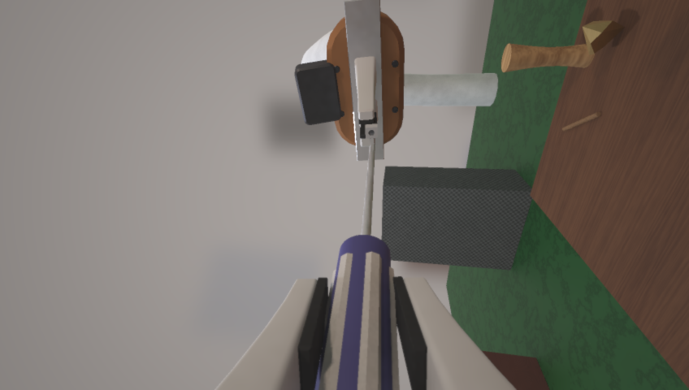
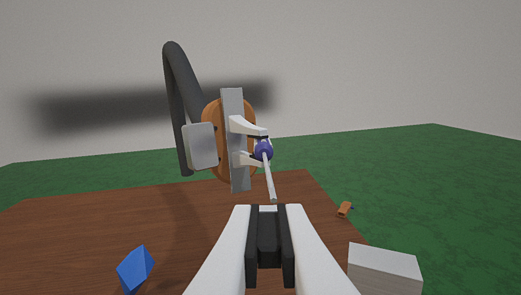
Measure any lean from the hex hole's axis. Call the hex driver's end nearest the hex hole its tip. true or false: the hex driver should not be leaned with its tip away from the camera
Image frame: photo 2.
true

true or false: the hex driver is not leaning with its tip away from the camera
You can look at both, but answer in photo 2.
false

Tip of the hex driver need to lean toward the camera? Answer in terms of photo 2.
Yes

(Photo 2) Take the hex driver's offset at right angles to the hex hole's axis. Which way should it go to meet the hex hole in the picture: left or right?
Left

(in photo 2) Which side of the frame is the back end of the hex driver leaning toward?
Left

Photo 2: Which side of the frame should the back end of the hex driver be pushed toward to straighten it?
Right
